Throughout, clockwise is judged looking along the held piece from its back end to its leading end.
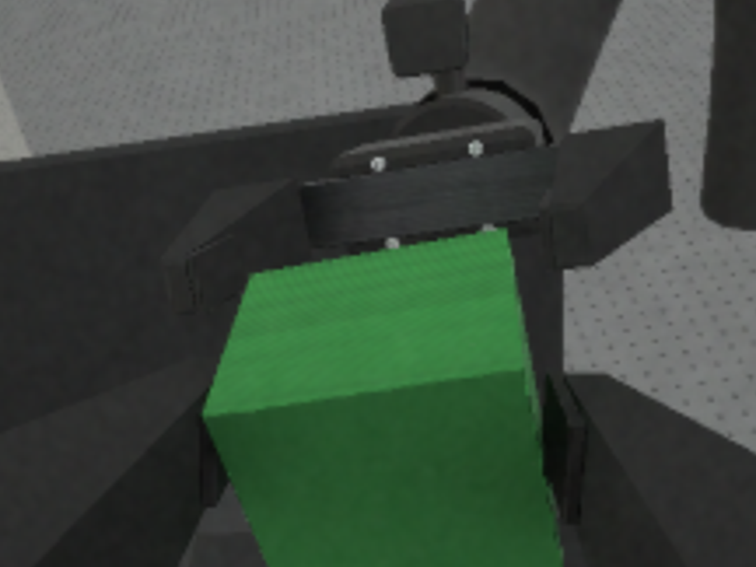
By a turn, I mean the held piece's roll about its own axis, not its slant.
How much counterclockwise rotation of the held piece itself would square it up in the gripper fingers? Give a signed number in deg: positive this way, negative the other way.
-14
